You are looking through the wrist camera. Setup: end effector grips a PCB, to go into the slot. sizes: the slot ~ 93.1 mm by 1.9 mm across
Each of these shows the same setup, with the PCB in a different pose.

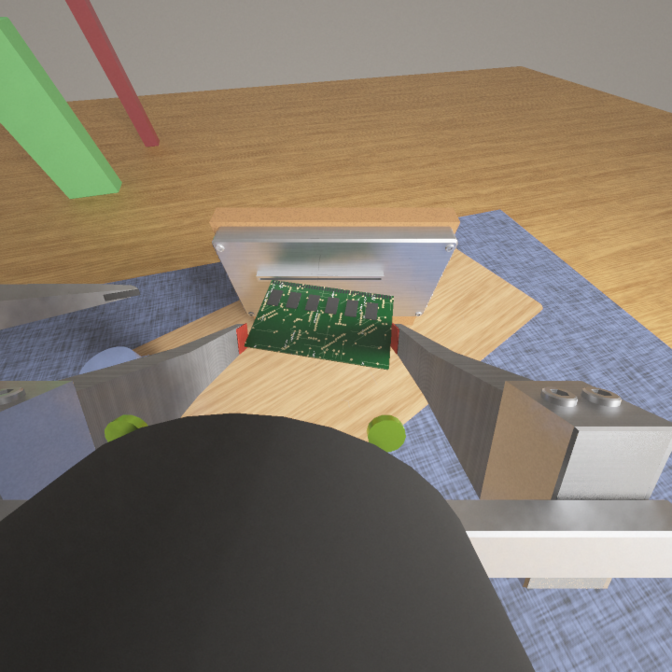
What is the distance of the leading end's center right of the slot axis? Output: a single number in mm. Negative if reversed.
9
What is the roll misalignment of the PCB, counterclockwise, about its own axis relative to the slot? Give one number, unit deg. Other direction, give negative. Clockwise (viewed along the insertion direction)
0
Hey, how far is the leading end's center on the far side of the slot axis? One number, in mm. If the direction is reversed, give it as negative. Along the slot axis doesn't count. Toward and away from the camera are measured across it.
1
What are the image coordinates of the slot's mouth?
(320, 279)
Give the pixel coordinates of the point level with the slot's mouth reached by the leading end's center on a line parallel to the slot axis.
(331, 280)
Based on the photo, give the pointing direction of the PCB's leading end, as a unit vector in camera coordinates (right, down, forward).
[0.18, -0.84, 0.51]

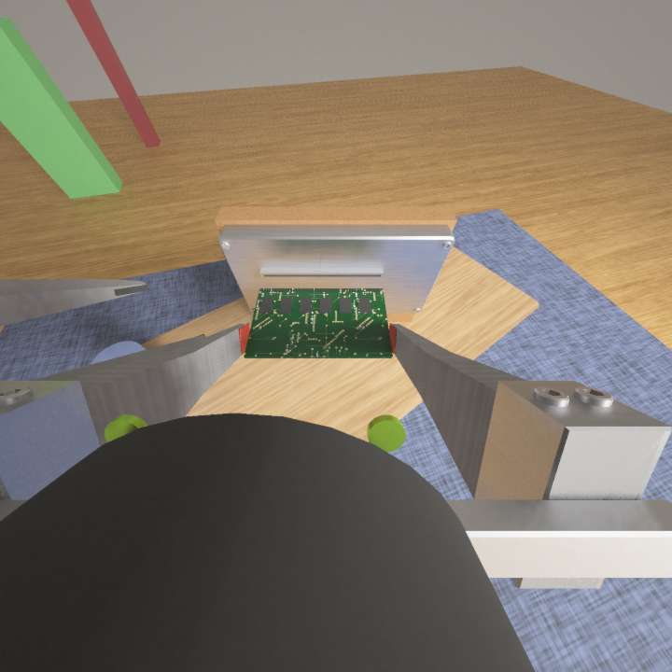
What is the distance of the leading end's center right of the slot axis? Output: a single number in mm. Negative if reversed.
0
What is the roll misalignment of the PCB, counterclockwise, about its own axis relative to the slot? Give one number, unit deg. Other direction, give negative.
0
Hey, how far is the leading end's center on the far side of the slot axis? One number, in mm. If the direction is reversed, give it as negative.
0
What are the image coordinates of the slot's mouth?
(321, 275)
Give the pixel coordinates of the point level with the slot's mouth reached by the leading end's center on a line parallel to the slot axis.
(321, 275)
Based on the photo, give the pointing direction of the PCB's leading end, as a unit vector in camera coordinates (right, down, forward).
[0.00, -0.84, 0.54]
